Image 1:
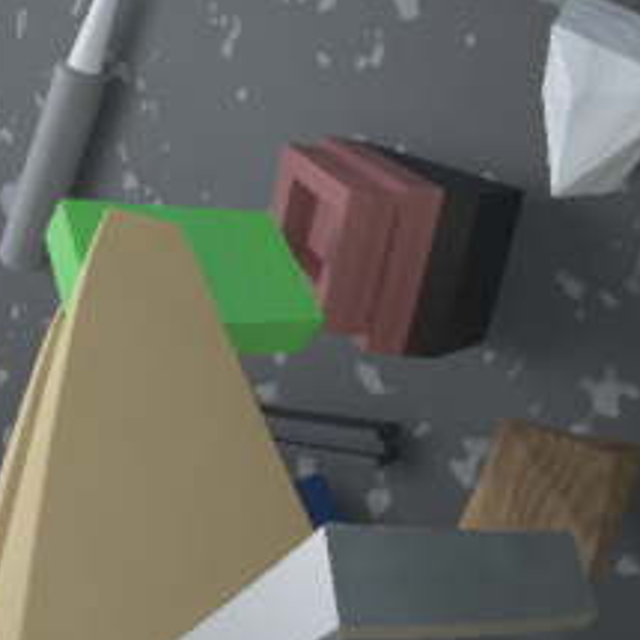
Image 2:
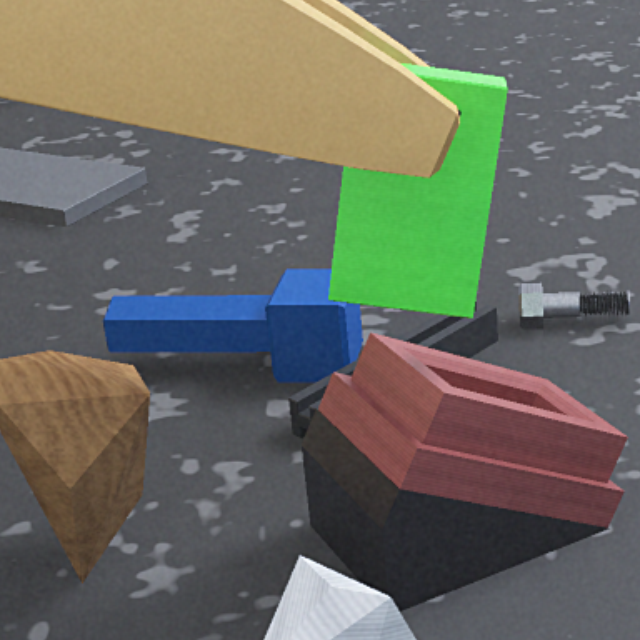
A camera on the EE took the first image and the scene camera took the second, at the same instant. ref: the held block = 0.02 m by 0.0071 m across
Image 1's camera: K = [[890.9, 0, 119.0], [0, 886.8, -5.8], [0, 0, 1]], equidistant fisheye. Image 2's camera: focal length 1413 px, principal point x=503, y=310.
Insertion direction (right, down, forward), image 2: [-0.39, 0.91, 0.15]
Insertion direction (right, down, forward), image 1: [0.98, 0.17, 0.10]
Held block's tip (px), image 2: x=401, y=301
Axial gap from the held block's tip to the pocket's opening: 8 mm
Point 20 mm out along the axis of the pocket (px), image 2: x=553, y=262
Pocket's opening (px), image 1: x=299, y=228
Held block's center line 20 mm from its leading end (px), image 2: x=419, y=163
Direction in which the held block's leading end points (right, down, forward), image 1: [0.91, 0.16, 0.39]
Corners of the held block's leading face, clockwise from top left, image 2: x=331, y=284, x=471, y=302, x=472, y=319, x=327, y=301
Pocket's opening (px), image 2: x=500, y=385
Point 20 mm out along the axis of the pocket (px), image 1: x=180, y=213

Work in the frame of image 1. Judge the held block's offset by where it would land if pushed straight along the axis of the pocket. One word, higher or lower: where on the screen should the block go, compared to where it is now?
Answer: higher
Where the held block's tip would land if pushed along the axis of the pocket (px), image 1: x=336, y=284

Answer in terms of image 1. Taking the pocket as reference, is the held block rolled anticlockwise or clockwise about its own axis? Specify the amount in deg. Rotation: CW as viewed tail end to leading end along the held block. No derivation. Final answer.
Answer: 29° clockwise

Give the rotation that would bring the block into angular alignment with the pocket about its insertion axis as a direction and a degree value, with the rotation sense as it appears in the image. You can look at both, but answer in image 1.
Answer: anticlockwise 29 deg
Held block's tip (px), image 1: x=286, y=279
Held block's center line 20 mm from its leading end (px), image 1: x=158, y=278

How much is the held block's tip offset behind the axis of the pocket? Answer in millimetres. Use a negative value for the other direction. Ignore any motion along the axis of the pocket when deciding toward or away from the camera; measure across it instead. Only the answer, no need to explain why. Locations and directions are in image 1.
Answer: -19

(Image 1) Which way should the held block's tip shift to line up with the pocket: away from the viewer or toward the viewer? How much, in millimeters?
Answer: 19 mm away

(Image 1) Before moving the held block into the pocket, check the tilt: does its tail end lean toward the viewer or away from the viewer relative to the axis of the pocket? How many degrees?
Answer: 17° toward

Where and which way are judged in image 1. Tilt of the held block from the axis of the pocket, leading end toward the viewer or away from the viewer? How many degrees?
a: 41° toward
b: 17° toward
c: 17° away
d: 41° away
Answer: c
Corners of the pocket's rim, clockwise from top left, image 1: x=286, y=175, x=331, y=214, x=313, y=289, x=272, y=240

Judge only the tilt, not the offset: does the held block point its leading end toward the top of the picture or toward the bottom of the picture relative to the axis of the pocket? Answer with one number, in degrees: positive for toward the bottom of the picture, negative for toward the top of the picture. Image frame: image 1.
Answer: -5

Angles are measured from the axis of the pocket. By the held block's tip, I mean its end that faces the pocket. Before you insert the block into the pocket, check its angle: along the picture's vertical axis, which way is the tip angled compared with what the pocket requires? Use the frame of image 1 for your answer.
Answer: Up
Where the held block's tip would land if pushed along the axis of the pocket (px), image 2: x=380, y=350

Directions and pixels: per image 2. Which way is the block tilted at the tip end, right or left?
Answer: Right

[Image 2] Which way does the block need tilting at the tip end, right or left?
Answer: Left
